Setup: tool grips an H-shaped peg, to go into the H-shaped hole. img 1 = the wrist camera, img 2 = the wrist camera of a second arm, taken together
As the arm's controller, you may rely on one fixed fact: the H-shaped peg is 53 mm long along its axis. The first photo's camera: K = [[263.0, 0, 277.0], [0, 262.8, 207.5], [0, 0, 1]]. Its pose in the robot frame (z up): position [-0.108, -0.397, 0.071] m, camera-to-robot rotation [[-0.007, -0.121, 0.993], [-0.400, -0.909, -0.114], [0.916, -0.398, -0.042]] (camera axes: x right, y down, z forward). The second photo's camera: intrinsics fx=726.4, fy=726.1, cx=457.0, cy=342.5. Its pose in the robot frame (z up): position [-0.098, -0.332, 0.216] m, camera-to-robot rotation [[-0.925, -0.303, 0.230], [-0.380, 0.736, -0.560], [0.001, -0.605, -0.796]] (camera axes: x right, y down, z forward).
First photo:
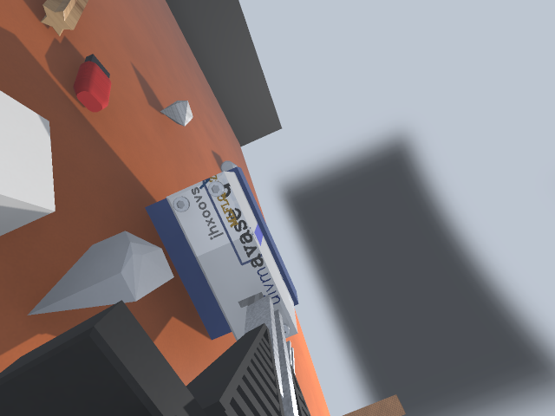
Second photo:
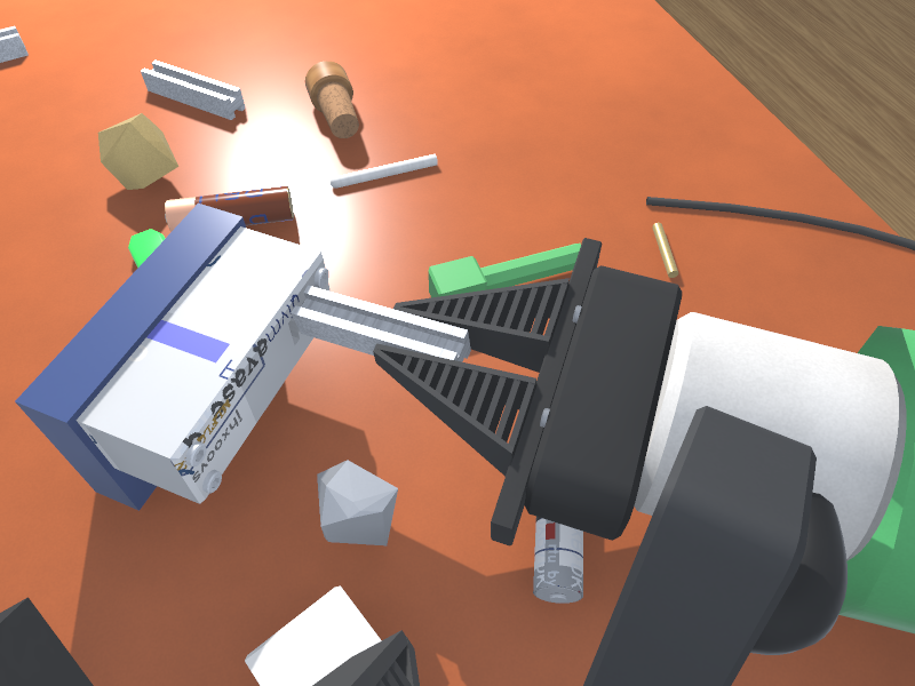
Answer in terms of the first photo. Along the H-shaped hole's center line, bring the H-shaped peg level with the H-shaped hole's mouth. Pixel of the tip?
(264,310)
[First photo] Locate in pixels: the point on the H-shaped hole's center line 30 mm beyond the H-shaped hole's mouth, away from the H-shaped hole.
(248,353)
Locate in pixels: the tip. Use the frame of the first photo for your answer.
(264,310)
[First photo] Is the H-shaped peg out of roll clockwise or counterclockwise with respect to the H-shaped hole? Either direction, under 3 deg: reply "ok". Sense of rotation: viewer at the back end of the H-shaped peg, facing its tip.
Counterclockwise
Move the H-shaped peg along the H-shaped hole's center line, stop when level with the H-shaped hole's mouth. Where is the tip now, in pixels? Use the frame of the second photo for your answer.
(303,309)
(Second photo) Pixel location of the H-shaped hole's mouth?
(300,321)
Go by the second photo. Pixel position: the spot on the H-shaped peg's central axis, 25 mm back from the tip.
(376,330)
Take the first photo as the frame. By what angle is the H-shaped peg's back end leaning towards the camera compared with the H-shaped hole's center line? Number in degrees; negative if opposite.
2
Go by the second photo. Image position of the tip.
(304,309)
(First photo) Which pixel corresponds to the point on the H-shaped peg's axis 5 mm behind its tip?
(264,316)
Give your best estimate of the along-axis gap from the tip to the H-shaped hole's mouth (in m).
0.0005
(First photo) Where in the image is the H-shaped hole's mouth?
(255,308)
